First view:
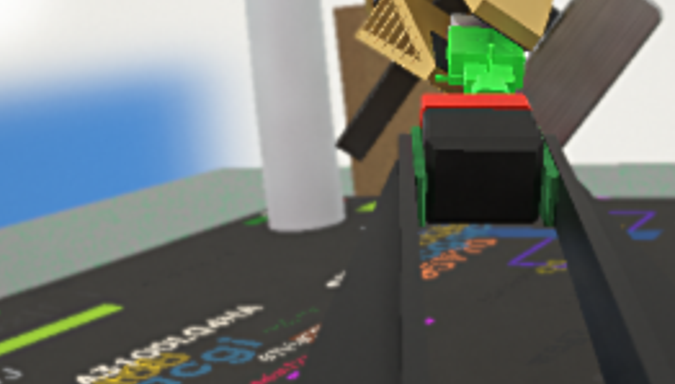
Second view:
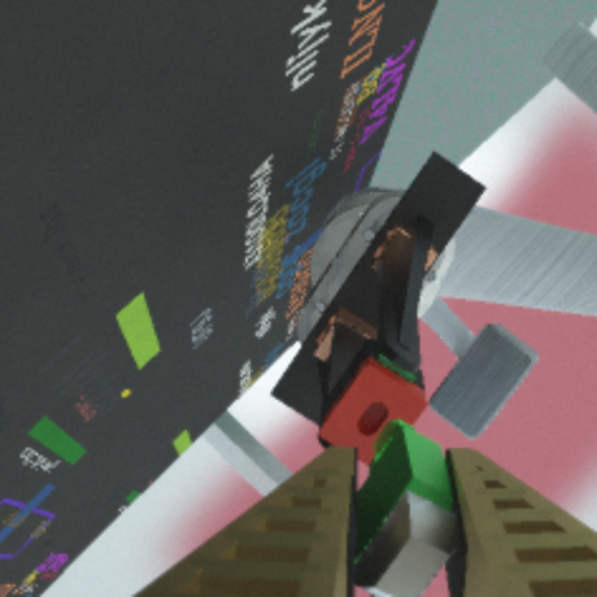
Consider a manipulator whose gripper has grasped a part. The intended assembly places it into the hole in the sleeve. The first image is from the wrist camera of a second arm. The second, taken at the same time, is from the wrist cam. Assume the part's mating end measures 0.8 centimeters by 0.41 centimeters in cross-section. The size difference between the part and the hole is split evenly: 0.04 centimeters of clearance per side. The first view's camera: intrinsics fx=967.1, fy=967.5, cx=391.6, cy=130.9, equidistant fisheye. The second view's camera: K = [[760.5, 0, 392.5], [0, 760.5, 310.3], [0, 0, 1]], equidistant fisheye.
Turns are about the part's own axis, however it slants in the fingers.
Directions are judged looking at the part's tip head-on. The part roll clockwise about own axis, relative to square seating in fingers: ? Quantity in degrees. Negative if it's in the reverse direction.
-30
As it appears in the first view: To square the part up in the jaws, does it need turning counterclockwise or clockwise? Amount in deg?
Clockwise, 30°
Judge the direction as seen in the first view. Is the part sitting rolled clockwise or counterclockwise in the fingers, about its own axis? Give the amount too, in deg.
Counterclockwise, 30°
